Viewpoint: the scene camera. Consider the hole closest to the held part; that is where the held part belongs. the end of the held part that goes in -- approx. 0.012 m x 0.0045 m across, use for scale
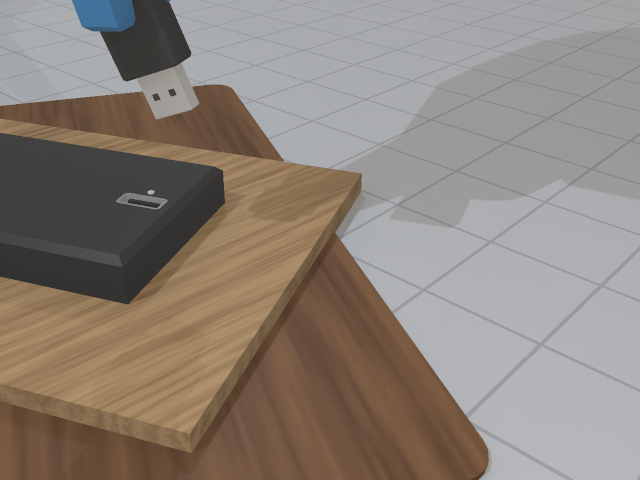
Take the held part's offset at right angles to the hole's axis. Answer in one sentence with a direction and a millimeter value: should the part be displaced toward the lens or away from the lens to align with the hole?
It should be displaced 6.3 mm away from the lens.
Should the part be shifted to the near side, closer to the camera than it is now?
No
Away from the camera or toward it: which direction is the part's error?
Toward the camera.
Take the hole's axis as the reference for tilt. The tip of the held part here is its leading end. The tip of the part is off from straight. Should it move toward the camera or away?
away
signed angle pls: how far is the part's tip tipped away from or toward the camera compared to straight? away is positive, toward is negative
-10°
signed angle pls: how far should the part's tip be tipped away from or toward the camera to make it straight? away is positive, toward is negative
+10°
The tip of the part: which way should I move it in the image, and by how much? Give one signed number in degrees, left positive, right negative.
19°
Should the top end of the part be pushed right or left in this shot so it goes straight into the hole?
Right.
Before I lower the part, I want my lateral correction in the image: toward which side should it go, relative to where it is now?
The left.
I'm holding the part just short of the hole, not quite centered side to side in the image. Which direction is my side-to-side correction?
Leftward.
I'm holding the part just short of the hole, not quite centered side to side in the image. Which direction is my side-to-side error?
Rightward.
